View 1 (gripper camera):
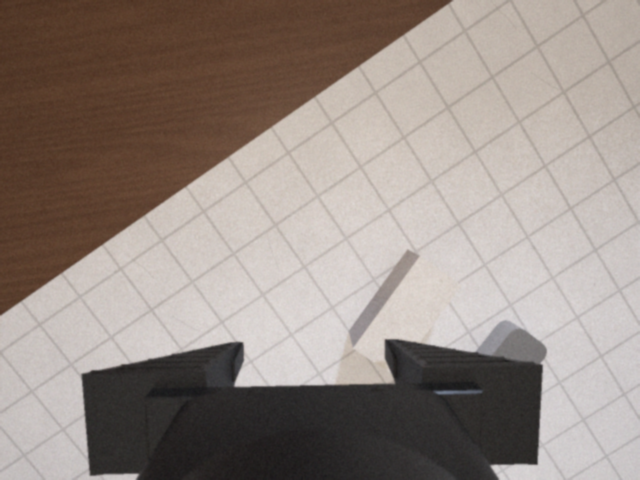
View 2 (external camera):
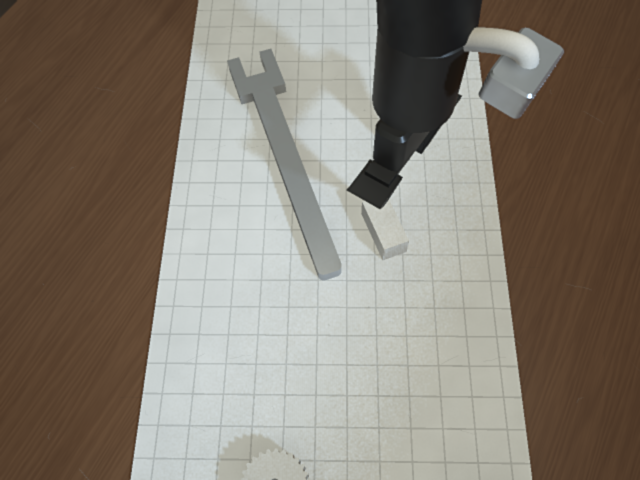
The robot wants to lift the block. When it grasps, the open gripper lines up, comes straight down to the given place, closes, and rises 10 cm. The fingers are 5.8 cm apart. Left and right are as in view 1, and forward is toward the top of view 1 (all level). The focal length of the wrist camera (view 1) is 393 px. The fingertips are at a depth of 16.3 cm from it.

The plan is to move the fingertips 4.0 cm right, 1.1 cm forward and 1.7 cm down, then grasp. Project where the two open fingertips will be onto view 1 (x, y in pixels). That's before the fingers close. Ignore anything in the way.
(338, 312) and (465, 310)

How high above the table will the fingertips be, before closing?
1.5 cm

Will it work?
Yes.

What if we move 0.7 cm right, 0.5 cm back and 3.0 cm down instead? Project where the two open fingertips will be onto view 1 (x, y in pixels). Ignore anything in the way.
(269, 336) and (387, 334)
